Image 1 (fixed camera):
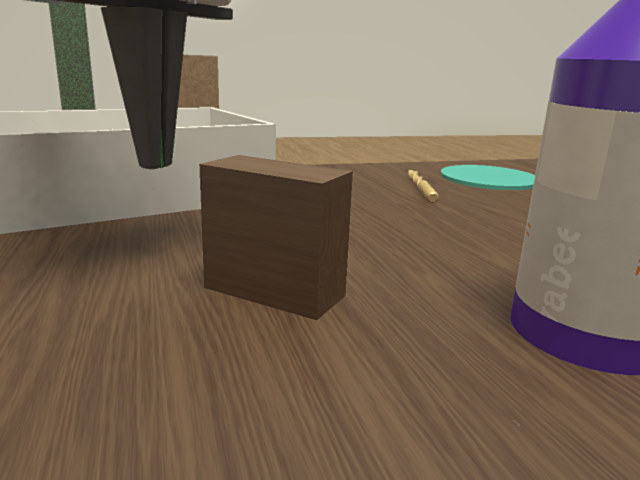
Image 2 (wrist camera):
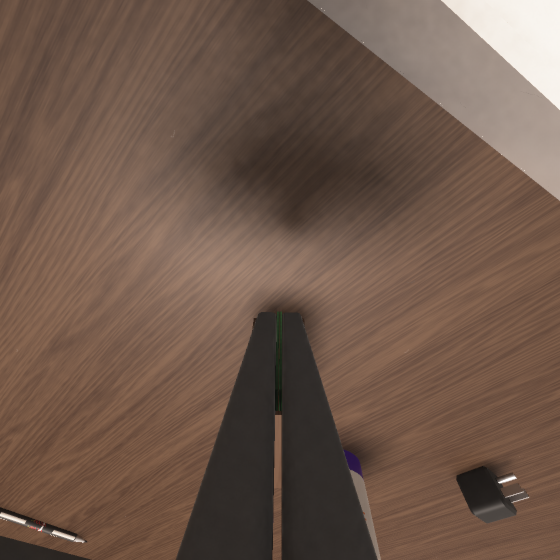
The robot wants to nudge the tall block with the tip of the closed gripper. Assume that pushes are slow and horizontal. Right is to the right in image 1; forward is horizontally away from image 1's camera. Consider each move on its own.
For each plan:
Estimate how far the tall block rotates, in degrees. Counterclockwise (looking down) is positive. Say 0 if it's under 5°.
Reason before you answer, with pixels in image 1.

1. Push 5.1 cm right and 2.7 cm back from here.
Center of mass: [275, 232]
Path: [156, 167] to [248, 182]
The line of the push goes through the center of mass.
That leaves almost no lever to turn it.
Answer: 0

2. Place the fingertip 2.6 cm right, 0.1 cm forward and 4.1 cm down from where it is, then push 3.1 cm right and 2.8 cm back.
Center of mass: [275, 232]
Path: [209, 243] to [261, 264]
The line of the push goes through the center of mass.
That leaves almost no lever to turn it.
Answer: 0
